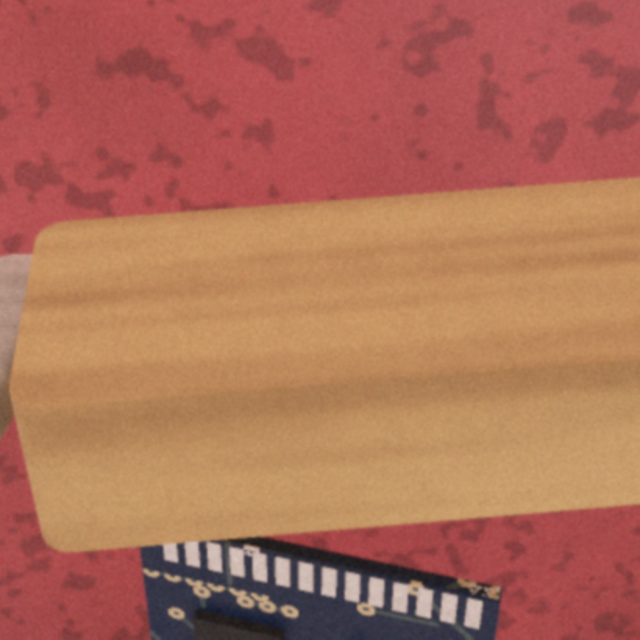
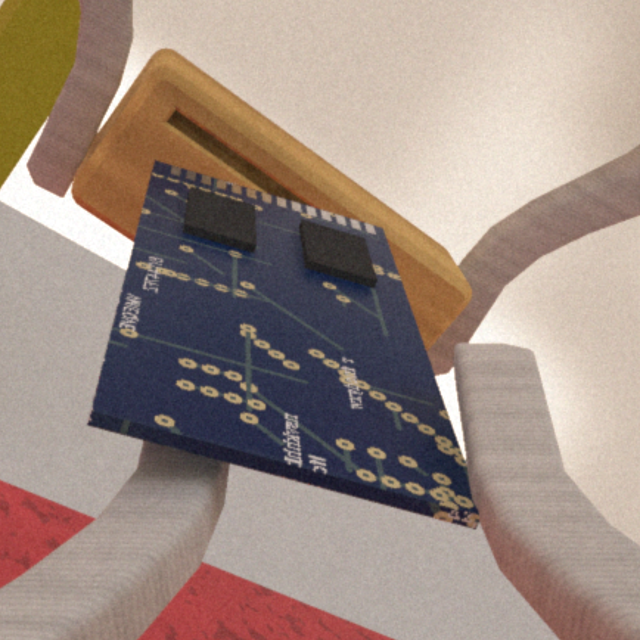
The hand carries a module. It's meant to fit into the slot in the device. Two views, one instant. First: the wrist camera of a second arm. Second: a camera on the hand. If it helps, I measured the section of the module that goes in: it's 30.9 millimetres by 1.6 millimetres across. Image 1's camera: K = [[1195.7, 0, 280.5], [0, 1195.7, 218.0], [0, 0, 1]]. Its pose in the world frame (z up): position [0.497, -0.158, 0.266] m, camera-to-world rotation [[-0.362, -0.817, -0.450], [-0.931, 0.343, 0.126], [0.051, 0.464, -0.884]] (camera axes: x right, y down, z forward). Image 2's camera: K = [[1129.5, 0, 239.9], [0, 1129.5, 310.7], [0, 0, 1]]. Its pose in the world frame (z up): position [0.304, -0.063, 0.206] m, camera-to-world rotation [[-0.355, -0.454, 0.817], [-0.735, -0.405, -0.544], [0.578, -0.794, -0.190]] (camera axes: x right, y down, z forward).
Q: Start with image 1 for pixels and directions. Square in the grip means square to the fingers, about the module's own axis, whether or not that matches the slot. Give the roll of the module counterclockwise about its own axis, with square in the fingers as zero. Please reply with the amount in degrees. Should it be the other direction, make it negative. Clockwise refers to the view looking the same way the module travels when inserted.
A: -20
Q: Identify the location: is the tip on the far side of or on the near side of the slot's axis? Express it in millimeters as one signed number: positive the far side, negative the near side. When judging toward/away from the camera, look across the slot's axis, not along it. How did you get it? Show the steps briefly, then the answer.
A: Image 1: tip at (314, 553), slot at (313, 494)
Image 2: tip at (268, 199), slot at (265, 183)
Let g be the gap along the axis, d the offset away from image 1's camera, and s the offset to the right in image 1
s ≈ -0.1 mm
In image 1 it looks 4.8 mm out along the axis: 0.68 g - 0.73 d = 4.8
In image 2 it looks 2.1 mm out along the axis: 0.29 g + 0.66 d + 0.69 s = 2.1
Solving: g = 7.2 mm, d = 0.1 mm
Final answer: 0.1
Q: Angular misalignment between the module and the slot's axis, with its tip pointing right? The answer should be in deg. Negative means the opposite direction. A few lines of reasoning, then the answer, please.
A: Tip at (314, 553)
10 mm back along its center line: (314, 627)
If it were straight, that would be at (318, 630)
The difference has a component of 3.6 px left
At about 11.42 px/mm, that's 3.6 / 11.42 = 0.3 mm
Its rear end leans asin(0.3 / 10) = 2° that way, so its tip points right
Final answer: 2
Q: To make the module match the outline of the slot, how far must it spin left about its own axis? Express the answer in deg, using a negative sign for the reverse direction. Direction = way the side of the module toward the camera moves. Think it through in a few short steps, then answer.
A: Across its tip, its midline runs from (139, 516) to (502, 593)
Matched to the slot, that would run from (127, 566) to (498, 541)
So it's rolled about 19° left
Final answer: -19
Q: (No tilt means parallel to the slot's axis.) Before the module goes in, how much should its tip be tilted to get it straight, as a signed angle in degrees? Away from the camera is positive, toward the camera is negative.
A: +2°
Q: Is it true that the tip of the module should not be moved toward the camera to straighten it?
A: Yes
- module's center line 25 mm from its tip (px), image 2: (273, 269)
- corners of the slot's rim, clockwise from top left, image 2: (175, 110), (360, 242), (351, 253), (166, 122)
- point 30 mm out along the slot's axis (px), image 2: (283, 260)
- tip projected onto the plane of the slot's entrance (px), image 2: (264, 184)
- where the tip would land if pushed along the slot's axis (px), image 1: (311, 493)
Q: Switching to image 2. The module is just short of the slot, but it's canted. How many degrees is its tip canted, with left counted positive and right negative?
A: -3°
